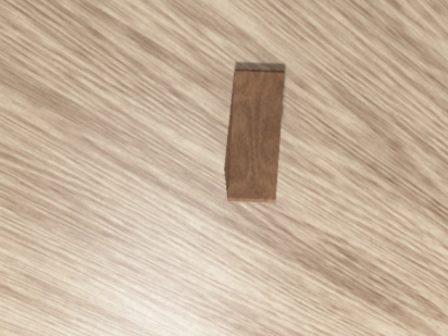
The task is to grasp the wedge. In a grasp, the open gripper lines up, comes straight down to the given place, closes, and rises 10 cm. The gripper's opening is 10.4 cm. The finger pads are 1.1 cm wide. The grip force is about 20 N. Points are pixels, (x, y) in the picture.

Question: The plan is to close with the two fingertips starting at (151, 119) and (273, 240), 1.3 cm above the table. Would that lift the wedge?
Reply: No.
